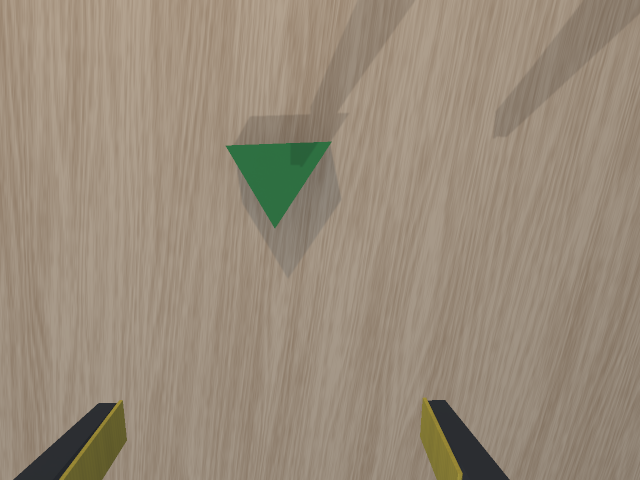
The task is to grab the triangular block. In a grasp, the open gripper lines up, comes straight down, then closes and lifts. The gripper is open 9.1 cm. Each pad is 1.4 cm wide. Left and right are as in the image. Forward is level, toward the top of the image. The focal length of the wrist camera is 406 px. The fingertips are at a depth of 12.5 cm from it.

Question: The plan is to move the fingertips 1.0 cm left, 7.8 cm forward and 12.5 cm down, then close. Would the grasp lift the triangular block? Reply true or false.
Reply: true
